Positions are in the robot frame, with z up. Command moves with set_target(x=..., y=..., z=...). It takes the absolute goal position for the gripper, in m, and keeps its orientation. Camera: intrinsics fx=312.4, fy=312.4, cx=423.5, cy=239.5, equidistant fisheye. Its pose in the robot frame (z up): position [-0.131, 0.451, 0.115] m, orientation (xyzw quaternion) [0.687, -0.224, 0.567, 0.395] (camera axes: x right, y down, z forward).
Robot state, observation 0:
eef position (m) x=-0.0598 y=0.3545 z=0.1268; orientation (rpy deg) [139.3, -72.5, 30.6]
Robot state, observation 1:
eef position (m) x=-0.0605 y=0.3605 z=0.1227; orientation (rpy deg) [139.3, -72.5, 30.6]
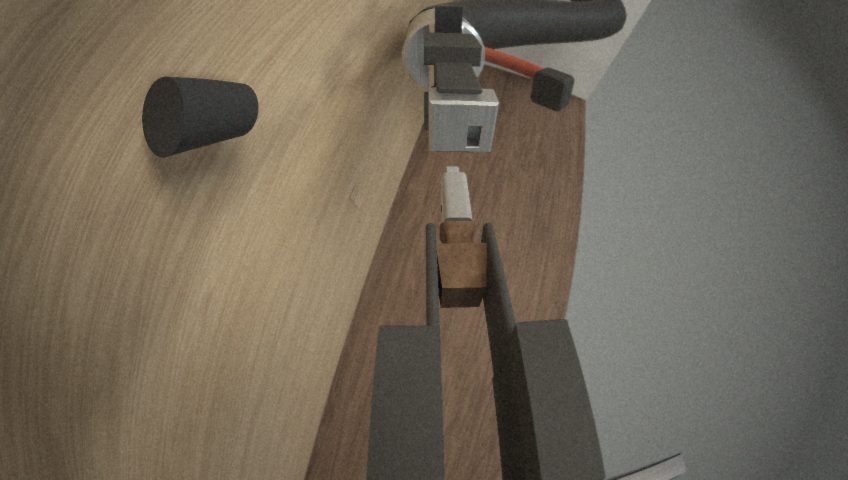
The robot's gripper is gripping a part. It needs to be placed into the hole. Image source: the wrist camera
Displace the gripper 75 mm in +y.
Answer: set_target(x=-0.0605, y=0.4355, z=0.1227)
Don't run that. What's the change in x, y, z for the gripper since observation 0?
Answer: x=-0.0007 y=0.0060 z=-0.0041
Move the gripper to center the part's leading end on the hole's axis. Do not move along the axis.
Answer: set_target(x=-0.0571, y=0.3630, z=0.1353)
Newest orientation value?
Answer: [139.3, -72.5, 30.6]
